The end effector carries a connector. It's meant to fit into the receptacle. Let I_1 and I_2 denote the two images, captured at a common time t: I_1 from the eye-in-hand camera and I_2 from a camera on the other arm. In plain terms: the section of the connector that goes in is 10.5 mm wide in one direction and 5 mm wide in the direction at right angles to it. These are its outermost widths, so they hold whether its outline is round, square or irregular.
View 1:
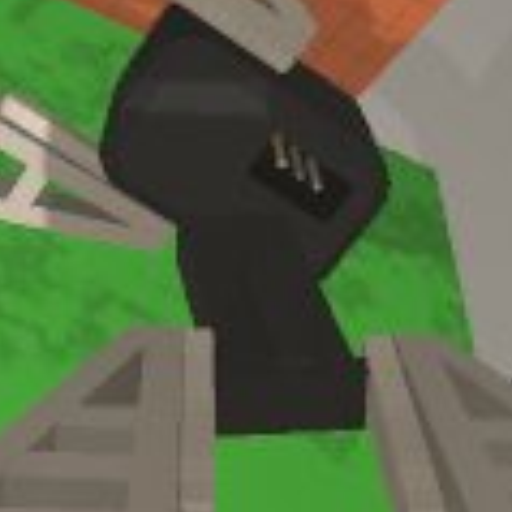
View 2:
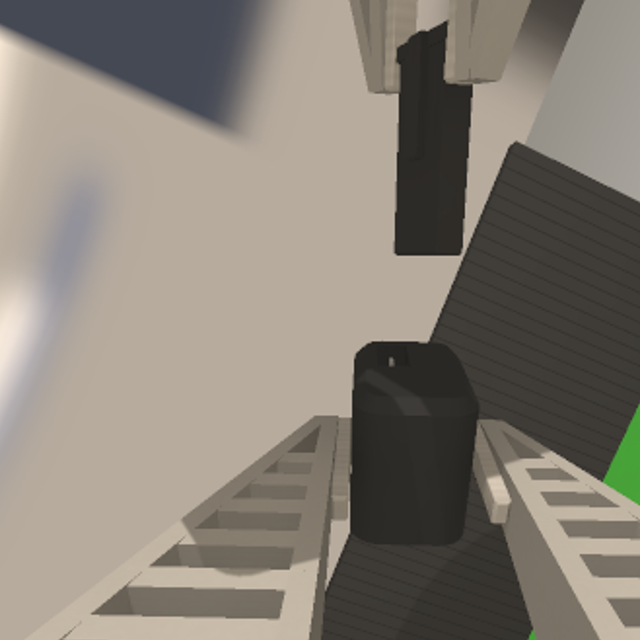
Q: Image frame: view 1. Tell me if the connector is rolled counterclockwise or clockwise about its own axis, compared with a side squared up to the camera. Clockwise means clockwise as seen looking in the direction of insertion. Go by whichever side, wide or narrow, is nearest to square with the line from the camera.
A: Clockwise

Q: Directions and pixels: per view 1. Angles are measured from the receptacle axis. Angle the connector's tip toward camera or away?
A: away

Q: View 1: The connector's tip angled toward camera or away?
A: toward

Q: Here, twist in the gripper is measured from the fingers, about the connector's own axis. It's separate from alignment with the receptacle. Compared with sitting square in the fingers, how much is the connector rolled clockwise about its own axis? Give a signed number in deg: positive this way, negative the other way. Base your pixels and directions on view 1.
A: 0

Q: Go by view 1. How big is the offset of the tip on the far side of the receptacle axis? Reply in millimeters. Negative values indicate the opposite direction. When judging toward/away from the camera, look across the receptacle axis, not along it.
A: -2.0

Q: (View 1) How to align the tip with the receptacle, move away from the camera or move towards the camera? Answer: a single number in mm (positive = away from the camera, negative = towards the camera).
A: 2.0

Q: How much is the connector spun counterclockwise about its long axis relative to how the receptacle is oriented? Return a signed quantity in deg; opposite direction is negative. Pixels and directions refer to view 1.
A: 32
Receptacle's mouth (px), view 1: (300, 180)
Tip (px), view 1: (229, 235)
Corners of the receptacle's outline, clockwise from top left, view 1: (275, 132), (355, 186), (325, 225), (245, 173)
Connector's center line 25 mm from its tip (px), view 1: (282, 375)
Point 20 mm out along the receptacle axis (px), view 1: (316, 247)
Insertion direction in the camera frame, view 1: [0.00, -0.43, 0.90]
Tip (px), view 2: (426, 255)
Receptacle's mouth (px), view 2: (392, 355)
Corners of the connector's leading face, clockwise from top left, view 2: (393, 255), (435, 254), (462, 255), (418, 255)
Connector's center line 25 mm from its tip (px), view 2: (435, 71)
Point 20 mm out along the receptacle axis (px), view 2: (398, 239)
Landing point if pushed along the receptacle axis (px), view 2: (418, 370)
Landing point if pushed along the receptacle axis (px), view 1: (226, 174)
